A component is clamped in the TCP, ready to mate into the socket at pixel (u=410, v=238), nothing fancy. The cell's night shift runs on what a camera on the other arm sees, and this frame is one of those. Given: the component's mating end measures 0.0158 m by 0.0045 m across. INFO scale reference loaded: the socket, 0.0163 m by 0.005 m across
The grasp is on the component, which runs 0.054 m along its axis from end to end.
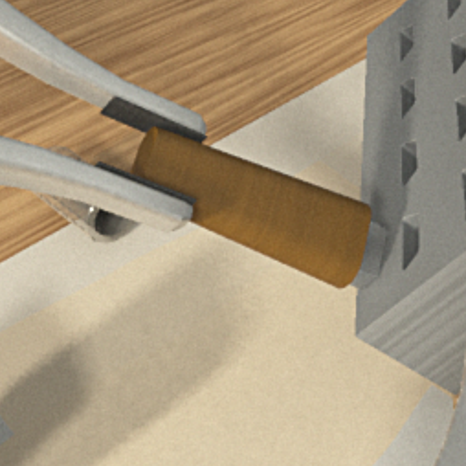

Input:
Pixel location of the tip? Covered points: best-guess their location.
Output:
(376, 255)
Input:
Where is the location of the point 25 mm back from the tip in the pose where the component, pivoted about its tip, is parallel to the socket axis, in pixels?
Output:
(285, 195)
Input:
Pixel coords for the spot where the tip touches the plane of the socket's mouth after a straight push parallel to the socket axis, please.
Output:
(381, 258)
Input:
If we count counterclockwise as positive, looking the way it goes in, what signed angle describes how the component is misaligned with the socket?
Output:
-27°
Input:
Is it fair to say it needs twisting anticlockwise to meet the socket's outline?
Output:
Yes
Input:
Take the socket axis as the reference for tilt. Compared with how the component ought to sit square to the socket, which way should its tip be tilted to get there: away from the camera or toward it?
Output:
Toward it
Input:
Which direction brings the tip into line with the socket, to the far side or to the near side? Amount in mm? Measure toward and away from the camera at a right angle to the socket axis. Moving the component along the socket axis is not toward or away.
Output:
5.6 mm to the near side
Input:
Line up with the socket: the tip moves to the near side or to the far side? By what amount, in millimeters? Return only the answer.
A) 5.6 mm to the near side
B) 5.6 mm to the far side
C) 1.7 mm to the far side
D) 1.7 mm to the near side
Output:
A
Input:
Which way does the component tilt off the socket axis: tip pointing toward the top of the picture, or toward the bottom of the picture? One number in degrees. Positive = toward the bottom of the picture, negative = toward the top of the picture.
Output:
-9
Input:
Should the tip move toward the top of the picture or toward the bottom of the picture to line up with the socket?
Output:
up
